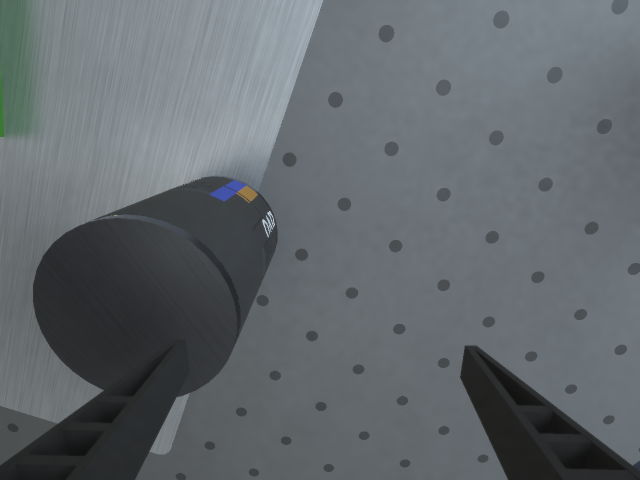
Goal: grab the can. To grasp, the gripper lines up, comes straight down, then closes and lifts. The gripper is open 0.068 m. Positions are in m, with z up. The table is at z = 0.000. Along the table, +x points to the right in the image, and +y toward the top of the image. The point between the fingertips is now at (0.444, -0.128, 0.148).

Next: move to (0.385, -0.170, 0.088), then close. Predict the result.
A finger hits the can on the way in.

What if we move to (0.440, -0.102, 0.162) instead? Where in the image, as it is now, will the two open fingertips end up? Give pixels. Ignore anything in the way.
(129, 282) and (485, 288)

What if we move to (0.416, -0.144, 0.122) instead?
(139, 345) and (342, 350)

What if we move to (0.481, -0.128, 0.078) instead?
(334, 258) and (492, 261)

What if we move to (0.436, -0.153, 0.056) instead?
(245, 288) and (377, 291)
